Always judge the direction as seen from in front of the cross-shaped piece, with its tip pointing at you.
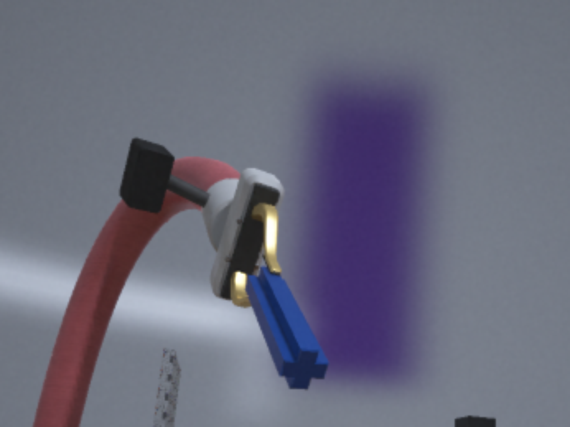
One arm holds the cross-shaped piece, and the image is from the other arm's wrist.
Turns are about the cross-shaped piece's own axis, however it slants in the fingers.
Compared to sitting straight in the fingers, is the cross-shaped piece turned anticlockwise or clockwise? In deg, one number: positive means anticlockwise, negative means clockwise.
6.8
